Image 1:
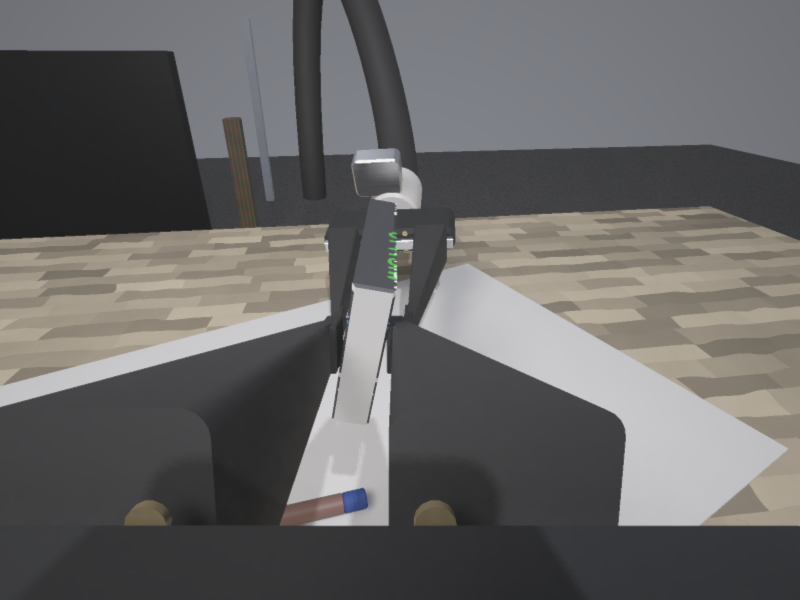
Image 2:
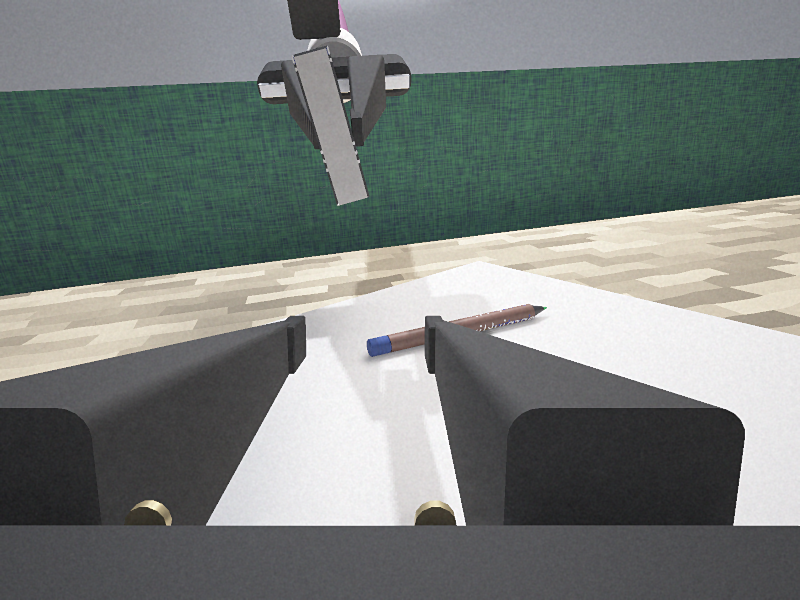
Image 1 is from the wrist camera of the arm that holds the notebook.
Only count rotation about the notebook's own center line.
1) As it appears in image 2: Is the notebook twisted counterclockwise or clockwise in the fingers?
Counterclockwise
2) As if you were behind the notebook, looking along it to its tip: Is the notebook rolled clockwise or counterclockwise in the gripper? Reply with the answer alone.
Clockwise
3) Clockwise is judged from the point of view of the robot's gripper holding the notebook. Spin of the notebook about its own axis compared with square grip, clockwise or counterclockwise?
Clockwise
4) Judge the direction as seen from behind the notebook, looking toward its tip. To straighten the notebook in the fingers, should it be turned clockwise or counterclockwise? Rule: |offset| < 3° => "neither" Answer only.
Counterclockwise
